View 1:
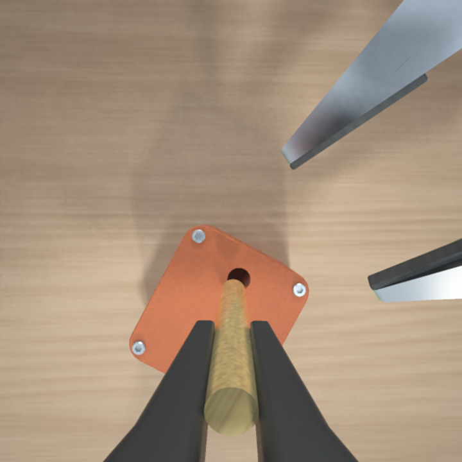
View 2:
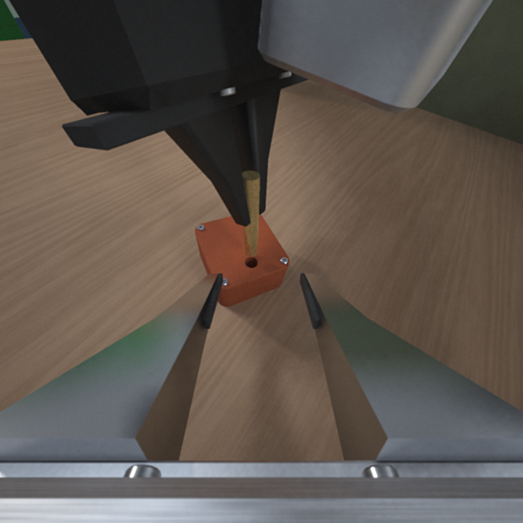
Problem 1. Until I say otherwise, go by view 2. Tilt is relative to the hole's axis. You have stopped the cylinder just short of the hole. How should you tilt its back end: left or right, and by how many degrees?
Right, 5°
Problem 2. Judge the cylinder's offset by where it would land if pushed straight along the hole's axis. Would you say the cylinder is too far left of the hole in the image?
Yes
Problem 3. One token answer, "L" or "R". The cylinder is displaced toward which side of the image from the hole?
L
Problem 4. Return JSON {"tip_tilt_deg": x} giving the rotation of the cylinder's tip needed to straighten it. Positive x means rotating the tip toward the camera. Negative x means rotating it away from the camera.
{"tip_tilt_deg": -5}
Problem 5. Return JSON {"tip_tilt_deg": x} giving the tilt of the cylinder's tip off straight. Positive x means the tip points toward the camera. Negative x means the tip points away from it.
{"tip_tilt_deg": 5}
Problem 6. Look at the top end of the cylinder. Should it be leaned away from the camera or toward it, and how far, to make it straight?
Toward the camera, 5 degrees
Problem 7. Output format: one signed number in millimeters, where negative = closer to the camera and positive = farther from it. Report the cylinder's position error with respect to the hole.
3.8
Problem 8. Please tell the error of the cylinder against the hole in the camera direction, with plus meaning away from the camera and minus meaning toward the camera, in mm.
+3.8 mm
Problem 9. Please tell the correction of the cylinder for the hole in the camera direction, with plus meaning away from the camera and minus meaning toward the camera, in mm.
-3.8 mm
